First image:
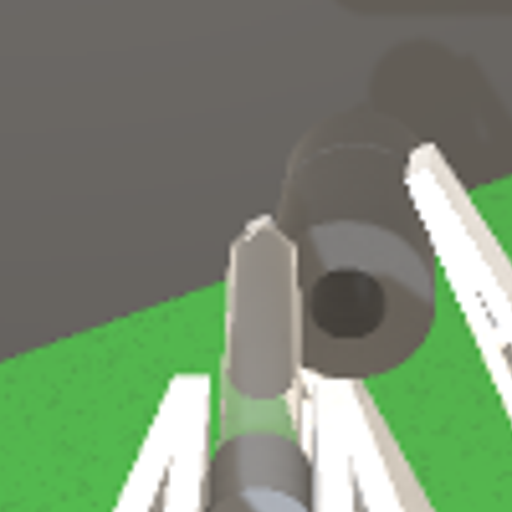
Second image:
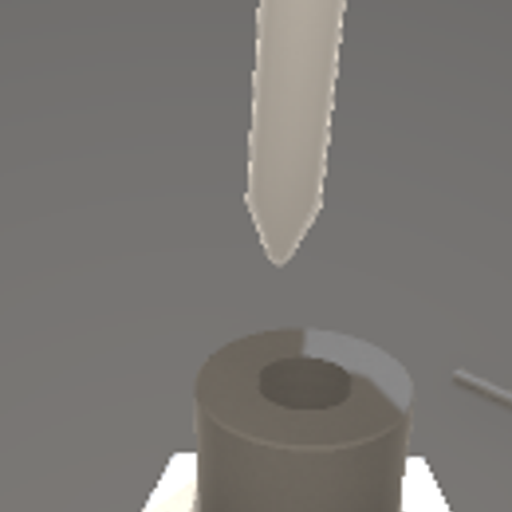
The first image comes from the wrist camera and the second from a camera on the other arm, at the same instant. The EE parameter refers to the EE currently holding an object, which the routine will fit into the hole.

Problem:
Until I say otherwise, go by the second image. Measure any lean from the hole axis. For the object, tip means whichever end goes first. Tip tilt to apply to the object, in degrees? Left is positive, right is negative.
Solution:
-3°

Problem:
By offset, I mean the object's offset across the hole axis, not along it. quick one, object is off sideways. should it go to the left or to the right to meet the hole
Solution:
to the right

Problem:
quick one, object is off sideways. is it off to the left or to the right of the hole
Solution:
to the left

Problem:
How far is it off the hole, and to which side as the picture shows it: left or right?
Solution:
4 mm to the left

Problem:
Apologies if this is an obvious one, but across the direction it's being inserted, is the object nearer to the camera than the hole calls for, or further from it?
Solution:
further

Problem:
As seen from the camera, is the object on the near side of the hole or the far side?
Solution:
far

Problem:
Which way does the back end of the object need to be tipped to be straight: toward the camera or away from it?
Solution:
The back end needs to be tipped away from the camera.

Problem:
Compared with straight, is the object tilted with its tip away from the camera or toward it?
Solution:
It's tilted with its tip away from the camera.

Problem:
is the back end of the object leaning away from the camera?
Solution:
no
